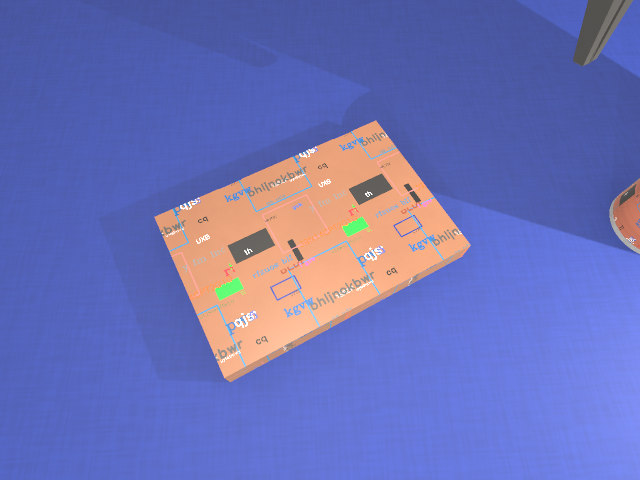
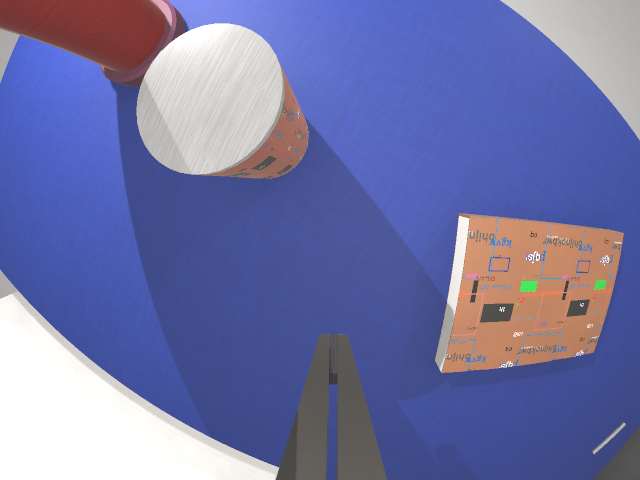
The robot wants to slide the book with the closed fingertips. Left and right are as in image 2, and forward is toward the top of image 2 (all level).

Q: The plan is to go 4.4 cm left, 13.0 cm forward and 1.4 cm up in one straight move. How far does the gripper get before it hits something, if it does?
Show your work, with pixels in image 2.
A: Path of the gripper's tip: (333, 339) to (223, 40)
Height above the table: 10.9 cm to 12.4 cm
After 8.3 cm, a finger hits the can at (249, 153).
Answer: About 8.3 cm
